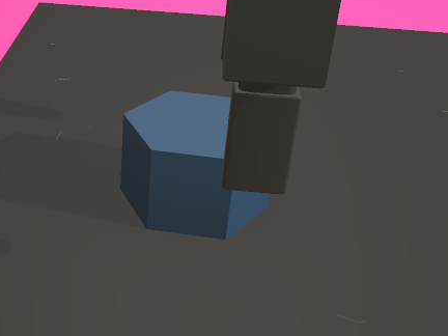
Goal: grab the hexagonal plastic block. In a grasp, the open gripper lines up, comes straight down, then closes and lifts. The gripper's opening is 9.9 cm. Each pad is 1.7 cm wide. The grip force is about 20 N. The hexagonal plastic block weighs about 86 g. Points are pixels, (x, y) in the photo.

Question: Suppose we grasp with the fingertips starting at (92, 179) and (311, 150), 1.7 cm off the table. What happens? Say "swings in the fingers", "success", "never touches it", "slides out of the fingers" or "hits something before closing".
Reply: success
